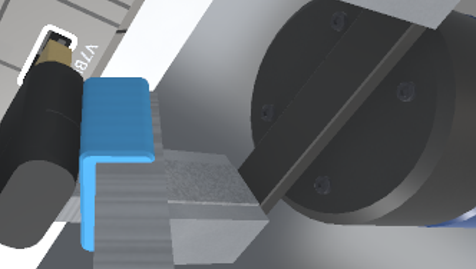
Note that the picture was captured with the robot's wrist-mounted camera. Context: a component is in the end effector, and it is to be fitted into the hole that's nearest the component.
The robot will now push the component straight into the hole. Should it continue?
No. Turn the component 2 deg counterclockwise, as seen from its tail end. Then guide it straight in.
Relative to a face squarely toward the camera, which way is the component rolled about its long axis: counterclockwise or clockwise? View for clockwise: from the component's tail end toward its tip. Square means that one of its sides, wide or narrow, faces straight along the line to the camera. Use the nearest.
Clockwise
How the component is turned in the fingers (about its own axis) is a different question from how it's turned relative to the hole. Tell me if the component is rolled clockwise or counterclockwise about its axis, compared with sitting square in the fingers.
Clockwise
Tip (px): [46, 69]
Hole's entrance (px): [47, 61]
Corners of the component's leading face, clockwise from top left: [49, 37], [73, 49], [42, 99], [20, 89]
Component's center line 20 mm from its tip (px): [37, 135]
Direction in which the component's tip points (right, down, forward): [-0.01, -0.60, 0.80]
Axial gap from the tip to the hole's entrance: 3 mm
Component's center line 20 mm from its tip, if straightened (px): [37, 135]
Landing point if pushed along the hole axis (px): [47, 61]
